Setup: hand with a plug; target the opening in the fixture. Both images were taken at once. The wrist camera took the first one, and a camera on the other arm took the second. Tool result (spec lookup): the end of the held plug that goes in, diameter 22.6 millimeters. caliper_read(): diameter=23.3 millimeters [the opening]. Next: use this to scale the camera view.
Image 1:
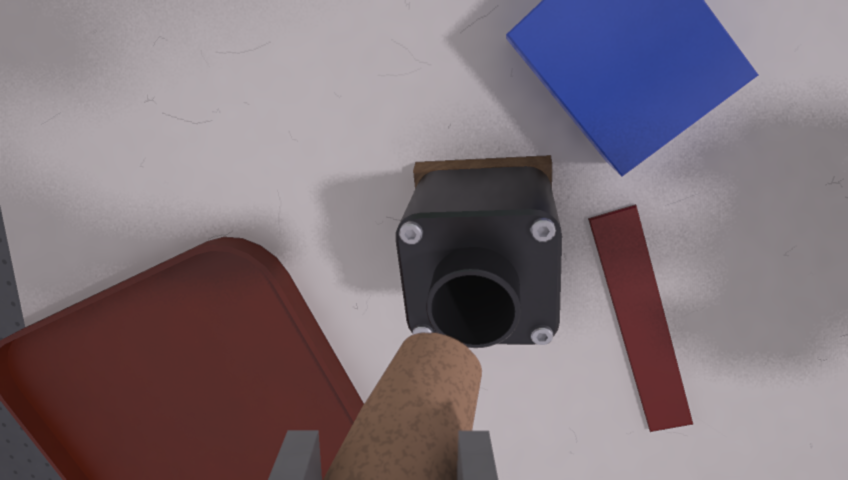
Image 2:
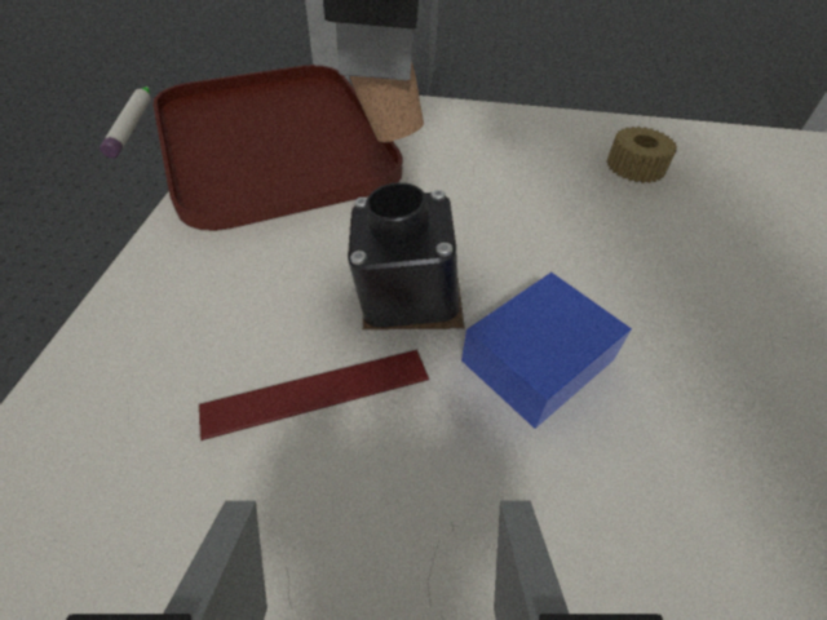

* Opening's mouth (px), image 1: (472, 311)
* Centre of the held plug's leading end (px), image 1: (440, 362)
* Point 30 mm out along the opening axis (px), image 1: (464, 386)
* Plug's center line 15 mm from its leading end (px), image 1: (418, 420)
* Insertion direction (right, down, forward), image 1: [0.15, -0.44, 0.89]
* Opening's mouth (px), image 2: (395, 200)
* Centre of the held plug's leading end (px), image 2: (400, 130)
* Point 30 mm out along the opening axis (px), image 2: (385, 135)
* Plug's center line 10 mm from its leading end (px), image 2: (392, 105)
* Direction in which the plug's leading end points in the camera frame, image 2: [0.29, 0.76, 0.58]
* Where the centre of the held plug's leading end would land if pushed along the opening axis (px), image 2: (408, 191)
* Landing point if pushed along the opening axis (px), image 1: (452, 294)
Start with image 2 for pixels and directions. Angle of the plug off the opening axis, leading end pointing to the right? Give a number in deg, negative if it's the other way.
10
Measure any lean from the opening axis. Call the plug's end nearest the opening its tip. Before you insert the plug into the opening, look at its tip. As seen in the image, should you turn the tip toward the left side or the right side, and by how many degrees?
The left side, 10 degrees
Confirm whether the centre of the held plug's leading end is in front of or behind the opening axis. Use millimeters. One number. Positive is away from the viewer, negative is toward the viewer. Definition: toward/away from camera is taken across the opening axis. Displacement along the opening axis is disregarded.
4.8
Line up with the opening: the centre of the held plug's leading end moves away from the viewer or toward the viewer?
Toward
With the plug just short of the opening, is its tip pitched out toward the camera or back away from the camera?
Out toward the camera
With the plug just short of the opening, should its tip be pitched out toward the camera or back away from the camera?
Back away from the camera
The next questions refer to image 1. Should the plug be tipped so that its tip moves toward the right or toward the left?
Its tip should move toward the left.
